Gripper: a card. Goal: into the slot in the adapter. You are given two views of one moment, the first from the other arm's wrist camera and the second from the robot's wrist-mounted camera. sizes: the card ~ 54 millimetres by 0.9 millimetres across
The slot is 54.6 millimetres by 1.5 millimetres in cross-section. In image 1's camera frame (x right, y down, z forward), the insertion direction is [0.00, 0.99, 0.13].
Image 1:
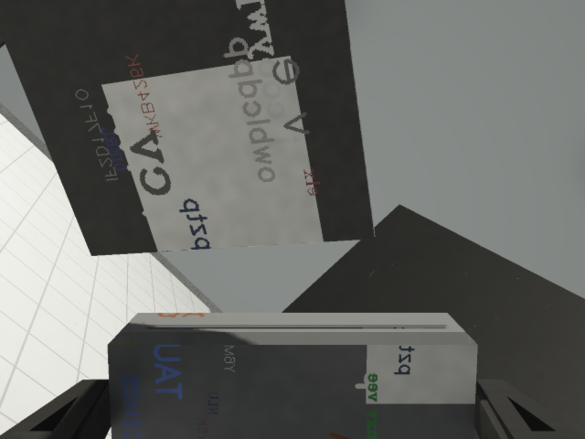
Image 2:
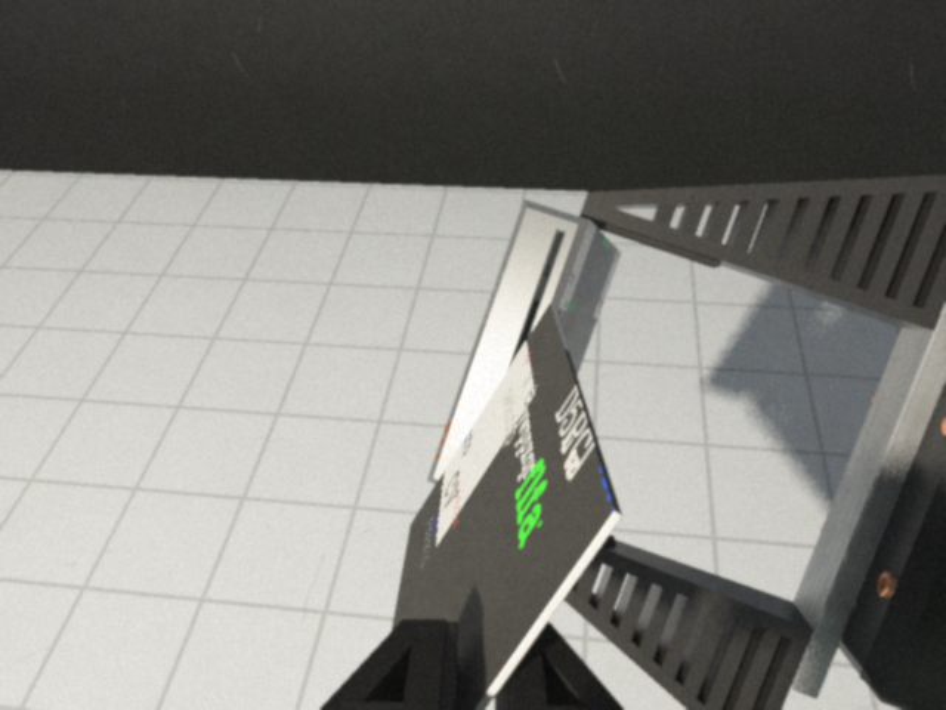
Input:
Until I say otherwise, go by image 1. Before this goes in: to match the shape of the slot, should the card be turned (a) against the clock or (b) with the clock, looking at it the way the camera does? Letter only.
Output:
a

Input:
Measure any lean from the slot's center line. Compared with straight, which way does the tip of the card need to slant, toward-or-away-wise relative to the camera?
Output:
Toward the camera

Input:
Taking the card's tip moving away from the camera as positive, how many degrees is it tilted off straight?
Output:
19°

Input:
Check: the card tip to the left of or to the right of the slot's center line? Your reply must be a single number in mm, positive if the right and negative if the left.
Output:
-13.1

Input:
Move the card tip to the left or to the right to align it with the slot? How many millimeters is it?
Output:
Right, 13.1 mm

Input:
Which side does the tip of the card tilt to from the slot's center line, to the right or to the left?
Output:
Right

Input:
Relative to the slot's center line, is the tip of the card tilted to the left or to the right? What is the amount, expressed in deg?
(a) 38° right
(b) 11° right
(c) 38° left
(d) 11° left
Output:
b

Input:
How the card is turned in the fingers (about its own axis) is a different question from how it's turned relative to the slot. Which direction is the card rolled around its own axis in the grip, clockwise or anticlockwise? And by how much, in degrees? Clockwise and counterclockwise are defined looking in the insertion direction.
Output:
Clockwise, 30°
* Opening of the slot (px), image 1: (296, 326)
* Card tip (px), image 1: (223, 247)
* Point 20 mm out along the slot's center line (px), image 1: (297, 218)
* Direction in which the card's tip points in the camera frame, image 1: [0.18, 0.88, 0.44]
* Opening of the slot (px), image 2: (517, 355)
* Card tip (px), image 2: (479, 418)
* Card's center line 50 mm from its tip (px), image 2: (476, 545)
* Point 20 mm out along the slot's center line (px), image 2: (494, 355)
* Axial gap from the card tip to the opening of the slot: 14.7 mm
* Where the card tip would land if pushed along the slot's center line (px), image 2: (497, 413)
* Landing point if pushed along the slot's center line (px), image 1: (225, 326)

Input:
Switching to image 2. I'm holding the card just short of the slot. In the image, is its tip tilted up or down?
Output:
Up

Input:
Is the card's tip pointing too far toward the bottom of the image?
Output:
No

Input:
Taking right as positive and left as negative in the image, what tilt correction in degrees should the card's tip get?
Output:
14°

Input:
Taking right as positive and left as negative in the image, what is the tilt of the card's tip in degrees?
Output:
-14°

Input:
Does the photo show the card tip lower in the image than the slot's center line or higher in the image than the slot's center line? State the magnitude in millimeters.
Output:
Lower, 12.4 mm

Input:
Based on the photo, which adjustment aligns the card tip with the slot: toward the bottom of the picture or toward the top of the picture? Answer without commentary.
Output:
Up
